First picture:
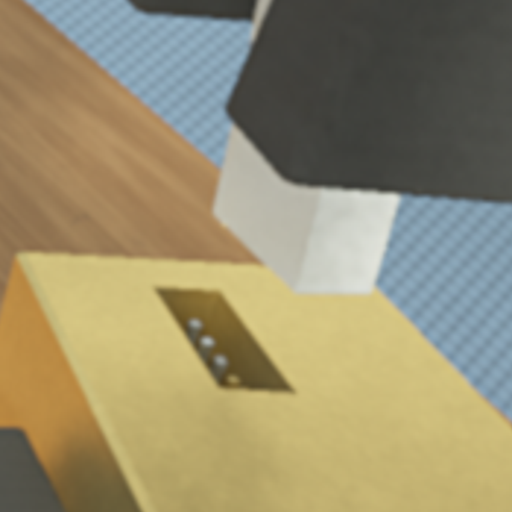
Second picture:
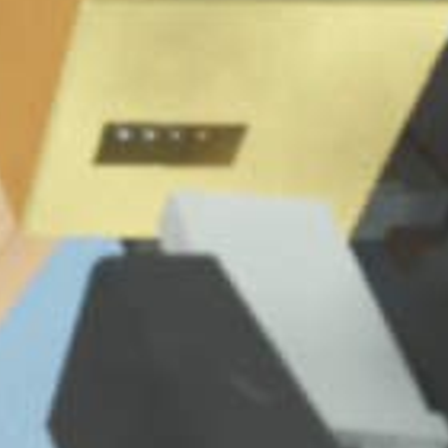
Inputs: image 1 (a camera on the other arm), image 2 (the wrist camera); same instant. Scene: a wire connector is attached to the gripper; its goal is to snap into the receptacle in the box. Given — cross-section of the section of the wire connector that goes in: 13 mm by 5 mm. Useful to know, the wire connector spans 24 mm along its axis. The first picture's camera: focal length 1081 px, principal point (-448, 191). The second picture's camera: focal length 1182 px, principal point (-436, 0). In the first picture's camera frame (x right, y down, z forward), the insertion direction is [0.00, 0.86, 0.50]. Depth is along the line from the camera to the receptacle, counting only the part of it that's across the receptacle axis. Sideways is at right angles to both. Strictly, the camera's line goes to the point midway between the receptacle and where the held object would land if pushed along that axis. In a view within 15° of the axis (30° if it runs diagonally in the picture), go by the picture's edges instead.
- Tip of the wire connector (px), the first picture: (285, 253)
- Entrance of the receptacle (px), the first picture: (219, 336)
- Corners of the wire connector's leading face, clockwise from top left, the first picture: (212, 216), (277, 215), (370, 296), (294, 297)
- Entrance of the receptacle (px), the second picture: (168, 145)
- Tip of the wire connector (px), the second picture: (237, 209)
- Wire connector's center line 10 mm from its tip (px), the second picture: (273, 299)
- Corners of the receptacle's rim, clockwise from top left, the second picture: (103, 121), (250, 123), (232, 168), (90, 166)
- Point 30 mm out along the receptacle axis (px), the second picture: (313, 404)
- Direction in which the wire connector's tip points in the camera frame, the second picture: [0.14, -0.62, 0.77]
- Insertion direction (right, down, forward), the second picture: [0.05, -0.57, 0.82]
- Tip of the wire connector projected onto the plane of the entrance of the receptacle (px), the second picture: (195, 138)
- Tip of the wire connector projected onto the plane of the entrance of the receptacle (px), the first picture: (243, 354)
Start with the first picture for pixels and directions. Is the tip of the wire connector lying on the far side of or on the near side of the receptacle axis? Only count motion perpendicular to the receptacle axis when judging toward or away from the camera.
Near side
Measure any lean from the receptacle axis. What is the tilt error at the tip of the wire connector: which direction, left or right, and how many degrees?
Right, 6°
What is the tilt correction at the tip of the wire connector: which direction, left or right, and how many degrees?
Left, 6°
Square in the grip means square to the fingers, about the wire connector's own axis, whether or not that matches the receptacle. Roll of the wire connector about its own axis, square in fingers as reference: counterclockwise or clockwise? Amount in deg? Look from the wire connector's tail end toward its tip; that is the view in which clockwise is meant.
0 deg
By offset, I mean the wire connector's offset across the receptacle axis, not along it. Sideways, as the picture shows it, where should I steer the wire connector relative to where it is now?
Further left
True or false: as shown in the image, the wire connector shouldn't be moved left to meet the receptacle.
False
